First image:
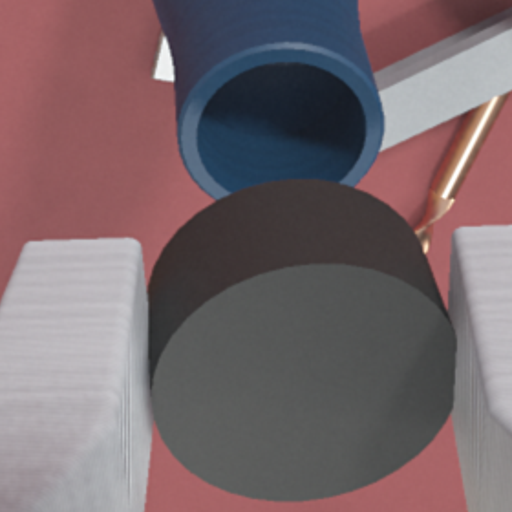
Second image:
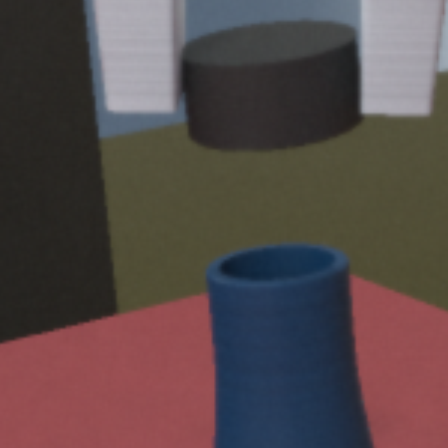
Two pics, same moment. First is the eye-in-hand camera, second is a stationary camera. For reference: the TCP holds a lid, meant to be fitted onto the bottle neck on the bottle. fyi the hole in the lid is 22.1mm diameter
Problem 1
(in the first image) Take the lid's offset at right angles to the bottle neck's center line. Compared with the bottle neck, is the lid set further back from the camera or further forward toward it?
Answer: Further back
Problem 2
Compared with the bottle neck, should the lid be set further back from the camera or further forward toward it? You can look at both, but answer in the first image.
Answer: Further forward
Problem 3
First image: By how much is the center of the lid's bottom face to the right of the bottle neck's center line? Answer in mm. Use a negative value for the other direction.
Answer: -2
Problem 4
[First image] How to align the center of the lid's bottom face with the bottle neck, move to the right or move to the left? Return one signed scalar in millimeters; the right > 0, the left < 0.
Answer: 2
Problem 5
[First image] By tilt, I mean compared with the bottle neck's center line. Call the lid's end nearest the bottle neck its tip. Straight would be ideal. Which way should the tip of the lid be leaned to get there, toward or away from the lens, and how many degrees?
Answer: Toward the lens, 3°
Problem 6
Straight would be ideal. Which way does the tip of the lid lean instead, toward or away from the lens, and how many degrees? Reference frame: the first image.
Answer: Away from the lens, 3°
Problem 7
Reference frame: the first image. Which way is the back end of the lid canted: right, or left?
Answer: It's canted right.
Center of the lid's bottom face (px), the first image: (289, 297)
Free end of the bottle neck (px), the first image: (282, 136)
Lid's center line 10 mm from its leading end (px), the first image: (304, 371)
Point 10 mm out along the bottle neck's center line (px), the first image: (292, 196)
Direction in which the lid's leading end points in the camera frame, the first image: [-0.13, -0.55, 0.82]
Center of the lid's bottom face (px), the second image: (276, 125)
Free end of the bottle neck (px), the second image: (277, 262)
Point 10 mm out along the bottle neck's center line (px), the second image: (271, 196)
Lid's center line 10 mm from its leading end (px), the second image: (269, 58)
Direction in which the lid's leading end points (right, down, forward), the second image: [0.11, 0.94, 0.32]
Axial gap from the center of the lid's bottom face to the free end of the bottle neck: 19 mm
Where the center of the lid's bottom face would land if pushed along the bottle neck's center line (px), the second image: (287, 253)
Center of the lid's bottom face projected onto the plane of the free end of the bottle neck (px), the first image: (269, 172)
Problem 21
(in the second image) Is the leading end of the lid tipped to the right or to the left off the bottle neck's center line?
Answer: Right
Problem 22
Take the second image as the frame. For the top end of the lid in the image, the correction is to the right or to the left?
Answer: right
